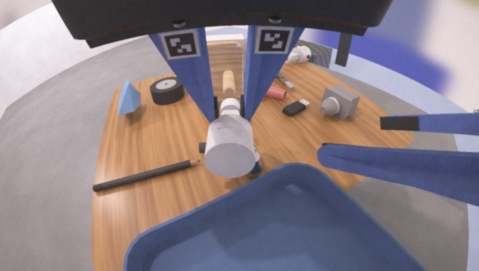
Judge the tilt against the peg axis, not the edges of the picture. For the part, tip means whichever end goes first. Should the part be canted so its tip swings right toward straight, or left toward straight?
Left
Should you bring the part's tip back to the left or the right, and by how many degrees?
The left, 3°
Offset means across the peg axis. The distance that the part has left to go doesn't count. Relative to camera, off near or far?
Far
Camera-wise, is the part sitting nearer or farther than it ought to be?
farther
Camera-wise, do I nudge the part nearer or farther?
nearer
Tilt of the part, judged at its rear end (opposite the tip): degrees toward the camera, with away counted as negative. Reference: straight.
2°
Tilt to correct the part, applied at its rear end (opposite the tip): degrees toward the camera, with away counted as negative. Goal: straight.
-2°
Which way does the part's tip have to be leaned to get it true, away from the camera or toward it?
Toward
